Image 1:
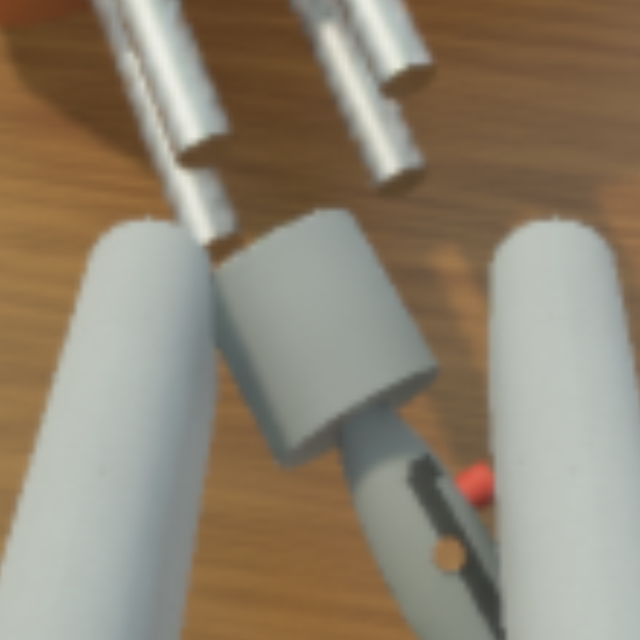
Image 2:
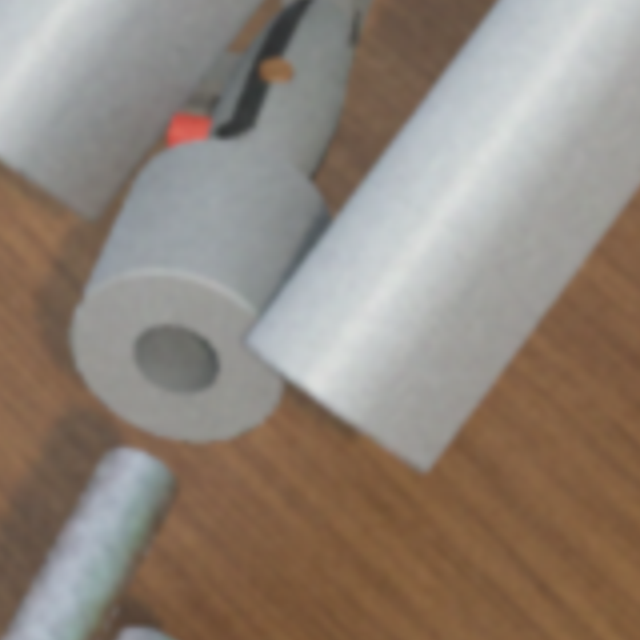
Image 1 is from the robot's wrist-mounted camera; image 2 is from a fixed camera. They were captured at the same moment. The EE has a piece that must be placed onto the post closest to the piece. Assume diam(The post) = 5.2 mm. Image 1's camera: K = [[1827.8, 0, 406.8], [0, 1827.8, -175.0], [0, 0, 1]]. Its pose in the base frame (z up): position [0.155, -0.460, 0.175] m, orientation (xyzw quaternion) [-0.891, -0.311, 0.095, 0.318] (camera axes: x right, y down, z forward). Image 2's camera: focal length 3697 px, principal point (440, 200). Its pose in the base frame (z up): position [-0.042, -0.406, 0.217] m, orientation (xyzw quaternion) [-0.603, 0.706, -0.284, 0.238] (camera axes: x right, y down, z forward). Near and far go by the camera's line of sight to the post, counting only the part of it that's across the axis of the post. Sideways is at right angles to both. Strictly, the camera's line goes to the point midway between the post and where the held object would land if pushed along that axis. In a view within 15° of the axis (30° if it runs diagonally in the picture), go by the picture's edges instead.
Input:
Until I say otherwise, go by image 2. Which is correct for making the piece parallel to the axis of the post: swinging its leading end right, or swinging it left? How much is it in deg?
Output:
Left, 4.3 degrees
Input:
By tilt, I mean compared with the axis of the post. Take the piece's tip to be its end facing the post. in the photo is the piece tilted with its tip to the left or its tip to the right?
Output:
right
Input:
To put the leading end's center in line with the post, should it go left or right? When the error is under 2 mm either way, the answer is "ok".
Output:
ok
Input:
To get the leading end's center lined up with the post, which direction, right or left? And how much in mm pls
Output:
Right, 1.5 mm
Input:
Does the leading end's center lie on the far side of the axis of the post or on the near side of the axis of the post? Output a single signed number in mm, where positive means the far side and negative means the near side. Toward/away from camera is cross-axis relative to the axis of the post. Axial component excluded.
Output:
1.5
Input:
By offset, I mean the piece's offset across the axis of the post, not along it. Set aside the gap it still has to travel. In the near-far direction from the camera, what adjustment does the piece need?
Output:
Move it nearer the camera.
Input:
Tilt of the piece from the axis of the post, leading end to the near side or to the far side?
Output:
Near side
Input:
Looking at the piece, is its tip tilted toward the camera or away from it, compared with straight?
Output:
toward
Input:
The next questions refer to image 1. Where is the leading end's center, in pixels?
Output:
(272, 257)
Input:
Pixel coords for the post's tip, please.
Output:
(205, 152)
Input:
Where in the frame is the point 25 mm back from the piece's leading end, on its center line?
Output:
(435, 553)
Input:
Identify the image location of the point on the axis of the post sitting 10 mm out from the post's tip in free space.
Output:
(247, 259)
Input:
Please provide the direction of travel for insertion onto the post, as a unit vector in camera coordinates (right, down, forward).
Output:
[-0.39, -0.73, 0.57]
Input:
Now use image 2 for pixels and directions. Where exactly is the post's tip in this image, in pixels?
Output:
(139, 477)
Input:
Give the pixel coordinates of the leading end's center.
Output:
(176, 359)
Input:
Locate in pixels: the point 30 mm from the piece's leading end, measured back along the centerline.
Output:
(289, 86)
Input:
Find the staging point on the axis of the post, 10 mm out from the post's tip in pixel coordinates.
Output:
(203, 360)
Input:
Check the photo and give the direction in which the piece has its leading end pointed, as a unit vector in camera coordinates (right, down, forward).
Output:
[-0.20, 0.59, -0.78]
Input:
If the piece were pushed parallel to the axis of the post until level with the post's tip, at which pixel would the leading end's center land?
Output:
(110, 478)
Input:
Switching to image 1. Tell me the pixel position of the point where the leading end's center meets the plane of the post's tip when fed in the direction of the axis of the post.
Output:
(229, 150)
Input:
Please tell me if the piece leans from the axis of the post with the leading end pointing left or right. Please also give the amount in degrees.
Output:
Left, 6.8 degrees
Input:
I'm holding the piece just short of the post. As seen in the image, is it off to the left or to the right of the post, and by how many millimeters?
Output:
To the right, 1.8 mm
